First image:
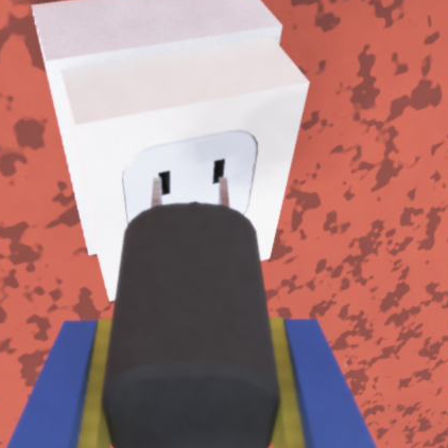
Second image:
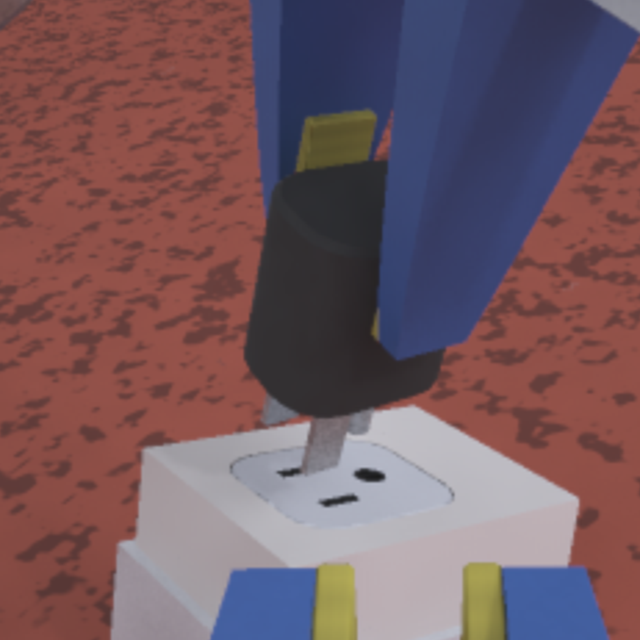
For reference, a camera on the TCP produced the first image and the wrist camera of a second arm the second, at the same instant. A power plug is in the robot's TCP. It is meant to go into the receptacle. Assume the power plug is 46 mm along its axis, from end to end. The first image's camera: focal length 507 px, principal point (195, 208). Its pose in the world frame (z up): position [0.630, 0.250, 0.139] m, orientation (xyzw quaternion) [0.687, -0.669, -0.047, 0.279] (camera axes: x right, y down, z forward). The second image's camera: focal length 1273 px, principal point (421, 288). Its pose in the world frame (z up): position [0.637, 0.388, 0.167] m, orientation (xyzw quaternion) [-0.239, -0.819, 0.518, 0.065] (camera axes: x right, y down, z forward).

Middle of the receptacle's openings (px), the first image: (191, 193)
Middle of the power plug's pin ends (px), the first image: (190, 208)
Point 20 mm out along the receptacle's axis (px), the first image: (222, 260)
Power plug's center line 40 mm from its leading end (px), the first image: (191, 391)
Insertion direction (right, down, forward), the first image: [-0.32, -0.71, 0.62]
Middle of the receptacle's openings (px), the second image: (342, 480)
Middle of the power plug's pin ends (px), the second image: (325, 436)
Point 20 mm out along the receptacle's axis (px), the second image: (355, 372)
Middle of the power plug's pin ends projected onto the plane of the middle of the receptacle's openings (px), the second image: (318, 497)
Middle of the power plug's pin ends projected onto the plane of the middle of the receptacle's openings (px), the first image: (174, 172)

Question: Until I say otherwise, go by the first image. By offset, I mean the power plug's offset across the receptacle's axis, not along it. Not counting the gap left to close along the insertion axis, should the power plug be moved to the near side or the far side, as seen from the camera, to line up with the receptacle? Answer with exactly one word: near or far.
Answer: far

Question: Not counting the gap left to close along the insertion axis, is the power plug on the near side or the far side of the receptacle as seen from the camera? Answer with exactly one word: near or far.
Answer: near

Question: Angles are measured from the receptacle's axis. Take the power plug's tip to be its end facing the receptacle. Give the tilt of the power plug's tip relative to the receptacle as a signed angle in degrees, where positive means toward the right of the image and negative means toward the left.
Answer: +15°

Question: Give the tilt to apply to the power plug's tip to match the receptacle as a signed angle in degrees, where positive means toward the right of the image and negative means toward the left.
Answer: -15°

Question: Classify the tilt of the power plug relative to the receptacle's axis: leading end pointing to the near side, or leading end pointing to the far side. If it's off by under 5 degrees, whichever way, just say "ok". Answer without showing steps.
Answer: Far side

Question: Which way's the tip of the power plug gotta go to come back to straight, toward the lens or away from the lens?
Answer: Toward

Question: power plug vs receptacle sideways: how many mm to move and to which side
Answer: 1.6 mm, right

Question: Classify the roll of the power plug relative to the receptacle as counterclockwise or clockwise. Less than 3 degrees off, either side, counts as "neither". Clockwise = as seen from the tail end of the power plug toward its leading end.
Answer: neither
